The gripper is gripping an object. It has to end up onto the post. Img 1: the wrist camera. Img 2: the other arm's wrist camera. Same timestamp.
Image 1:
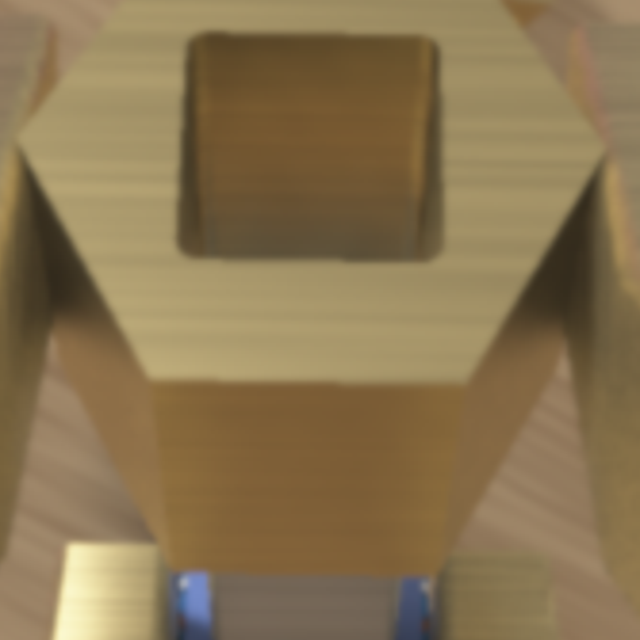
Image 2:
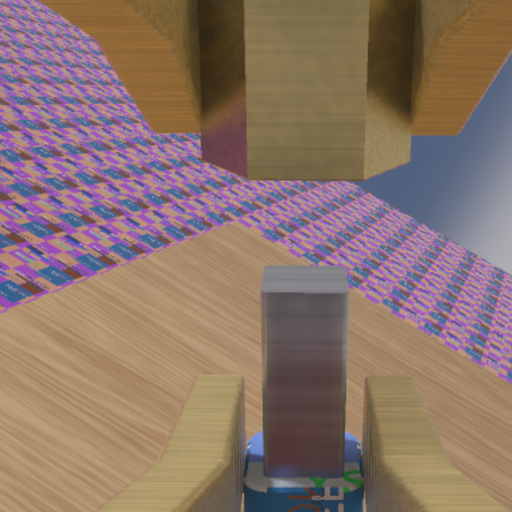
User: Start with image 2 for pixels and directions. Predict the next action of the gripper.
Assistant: It's lined up and straight, so guide it straight on.
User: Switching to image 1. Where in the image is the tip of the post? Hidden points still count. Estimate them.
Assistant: [306, 476]
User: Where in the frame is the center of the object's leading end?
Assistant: [307, 365]
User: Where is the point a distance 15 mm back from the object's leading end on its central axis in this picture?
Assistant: [309, 249]
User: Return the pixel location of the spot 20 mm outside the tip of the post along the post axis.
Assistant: [308, 345]
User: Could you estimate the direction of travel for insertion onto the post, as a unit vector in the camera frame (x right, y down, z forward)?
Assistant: [-0.01, 0.59, 0.81]
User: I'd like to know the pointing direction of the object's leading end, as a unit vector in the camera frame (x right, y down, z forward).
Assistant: [-0.01, 0.59, 0.81]
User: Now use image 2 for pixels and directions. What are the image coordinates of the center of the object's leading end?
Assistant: [305, 162]
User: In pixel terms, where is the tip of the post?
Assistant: [305, 278]
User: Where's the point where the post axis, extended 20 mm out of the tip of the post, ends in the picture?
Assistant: [305, 143]
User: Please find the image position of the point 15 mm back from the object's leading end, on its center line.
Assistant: [306, 50]
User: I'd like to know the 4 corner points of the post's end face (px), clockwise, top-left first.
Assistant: [264, 265], [345, 265], [349, 293], [260, 292]
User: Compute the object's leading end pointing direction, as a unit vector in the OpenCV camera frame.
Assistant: [-0.01, 0.93, 0.38]
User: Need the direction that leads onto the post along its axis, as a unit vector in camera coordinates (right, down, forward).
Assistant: [-0.01, 0.93, 0.38]
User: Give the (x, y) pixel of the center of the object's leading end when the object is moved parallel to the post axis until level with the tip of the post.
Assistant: [305, 278]
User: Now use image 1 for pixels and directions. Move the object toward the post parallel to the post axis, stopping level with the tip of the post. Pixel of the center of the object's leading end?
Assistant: [306, 476]
